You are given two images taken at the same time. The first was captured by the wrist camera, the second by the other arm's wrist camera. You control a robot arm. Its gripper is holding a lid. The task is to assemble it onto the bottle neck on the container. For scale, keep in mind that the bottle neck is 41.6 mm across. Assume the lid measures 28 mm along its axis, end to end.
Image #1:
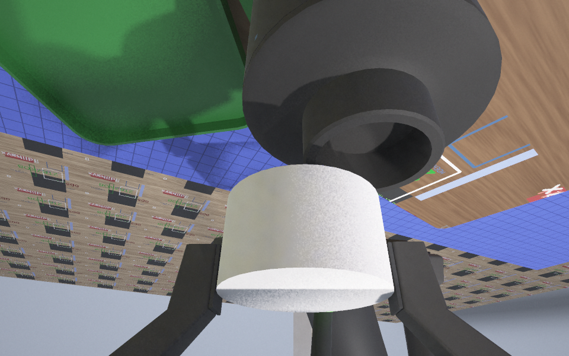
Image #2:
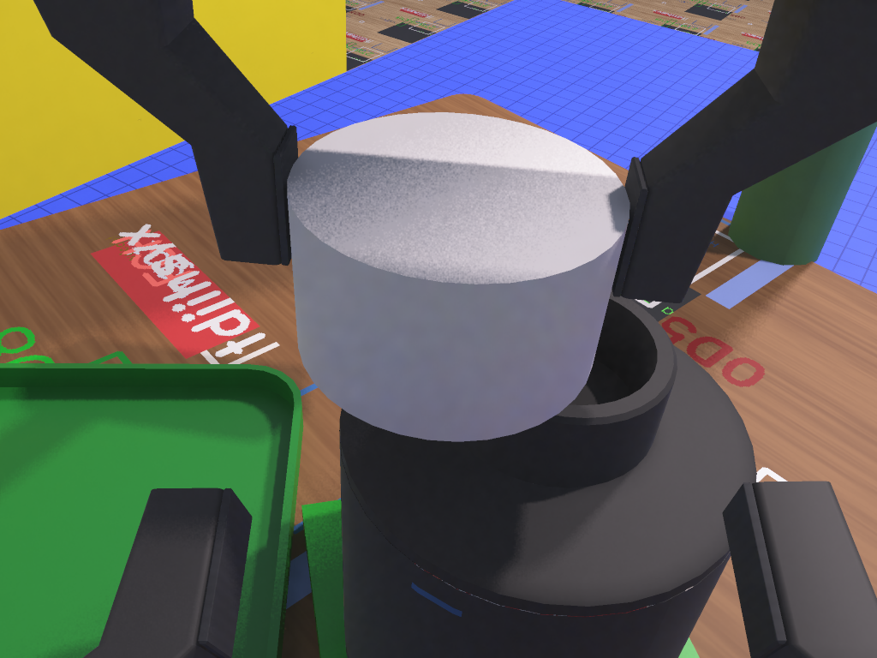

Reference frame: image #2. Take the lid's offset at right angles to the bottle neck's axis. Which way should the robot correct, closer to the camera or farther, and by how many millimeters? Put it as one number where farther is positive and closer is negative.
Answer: +14 mm

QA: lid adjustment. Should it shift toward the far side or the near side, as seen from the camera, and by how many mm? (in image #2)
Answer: Far side, 14 mm

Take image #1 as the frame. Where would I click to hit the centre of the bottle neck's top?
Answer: [371, 160]

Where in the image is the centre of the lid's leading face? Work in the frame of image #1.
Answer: [302, 207]

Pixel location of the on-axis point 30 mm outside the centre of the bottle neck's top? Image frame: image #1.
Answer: [388, 256]

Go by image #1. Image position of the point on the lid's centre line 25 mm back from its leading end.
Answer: [303, 285]

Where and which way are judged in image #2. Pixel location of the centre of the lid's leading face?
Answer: [446, 333]

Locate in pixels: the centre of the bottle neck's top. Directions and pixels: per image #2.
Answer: [563, 338]

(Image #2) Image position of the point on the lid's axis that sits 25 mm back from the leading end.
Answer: [457, 199]

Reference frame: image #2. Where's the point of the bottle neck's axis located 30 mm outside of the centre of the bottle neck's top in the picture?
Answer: [594, 194]

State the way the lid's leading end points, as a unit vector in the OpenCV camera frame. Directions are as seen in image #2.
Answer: [-0.06, 0.77, 0.63]

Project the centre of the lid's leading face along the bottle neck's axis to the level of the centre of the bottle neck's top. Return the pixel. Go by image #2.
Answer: [442, 373]

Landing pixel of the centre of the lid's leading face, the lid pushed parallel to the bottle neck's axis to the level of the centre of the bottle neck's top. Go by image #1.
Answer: [301, 184]
